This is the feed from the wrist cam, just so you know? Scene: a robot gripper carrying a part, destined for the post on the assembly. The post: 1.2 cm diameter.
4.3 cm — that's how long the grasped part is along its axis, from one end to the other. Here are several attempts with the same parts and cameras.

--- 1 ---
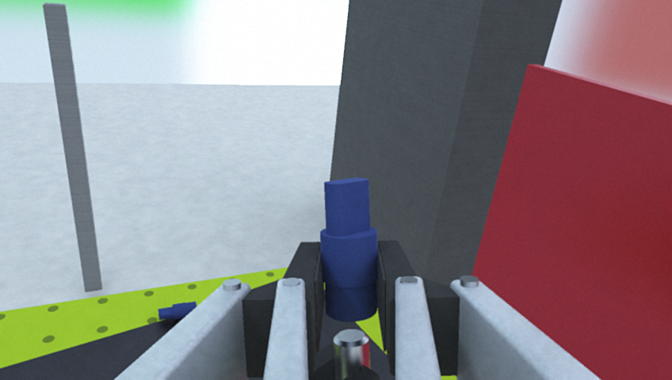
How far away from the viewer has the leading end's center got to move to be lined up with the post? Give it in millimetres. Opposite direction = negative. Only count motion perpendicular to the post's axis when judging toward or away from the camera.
3
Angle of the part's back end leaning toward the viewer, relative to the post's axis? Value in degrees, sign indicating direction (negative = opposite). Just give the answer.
0
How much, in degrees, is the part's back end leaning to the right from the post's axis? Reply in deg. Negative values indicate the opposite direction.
1
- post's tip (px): (350, 335)
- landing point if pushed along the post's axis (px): (352, 338)

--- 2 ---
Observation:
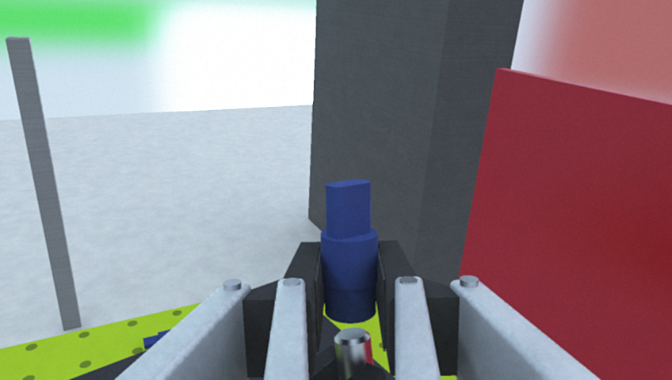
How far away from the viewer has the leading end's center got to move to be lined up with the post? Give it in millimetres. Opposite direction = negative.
-2
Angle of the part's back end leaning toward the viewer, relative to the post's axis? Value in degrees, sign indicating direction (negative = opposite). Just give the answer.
5
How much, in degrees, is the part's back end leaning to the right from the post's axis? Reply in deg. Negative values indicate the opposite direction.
5
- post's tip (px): (351, 333)
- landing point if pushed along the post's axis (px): (352, 331)
